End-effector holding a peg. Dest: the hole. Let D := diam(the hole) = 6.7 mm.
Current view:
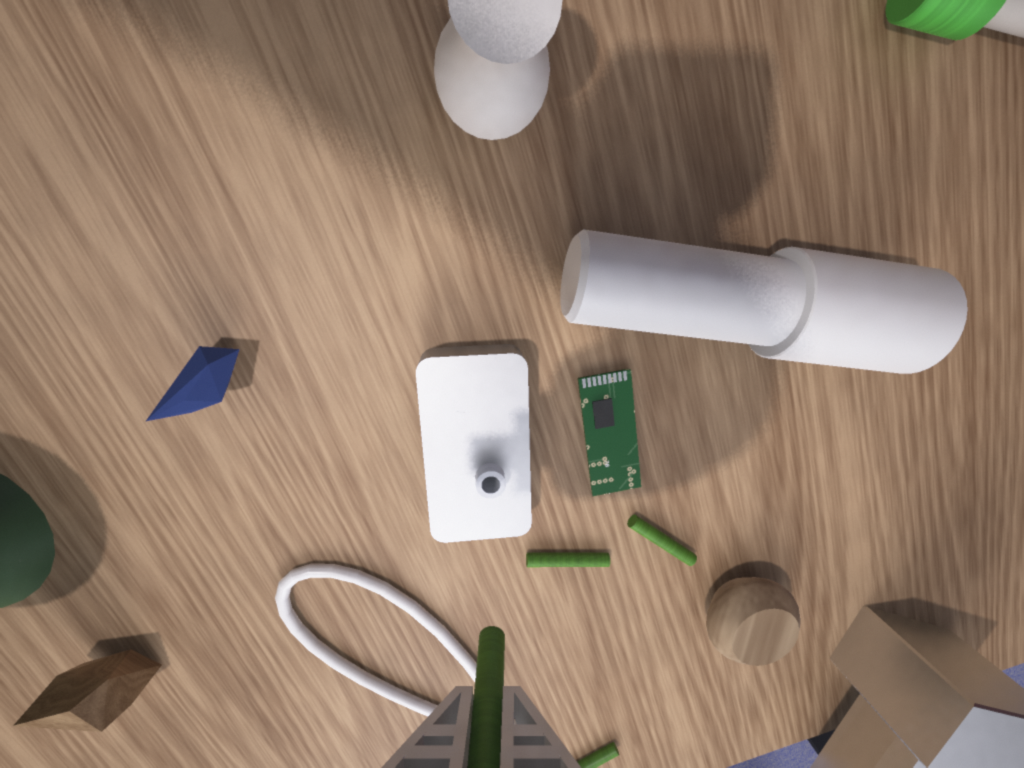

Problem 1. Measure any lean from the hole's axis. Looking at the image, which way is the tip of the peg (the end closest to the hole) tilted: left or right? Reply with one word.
right
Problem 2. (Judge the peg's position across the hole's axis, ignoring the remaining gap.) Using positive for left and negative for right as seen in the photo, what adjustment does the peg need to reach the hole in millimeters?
-3.6 mm
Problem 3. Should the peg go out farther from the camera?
No
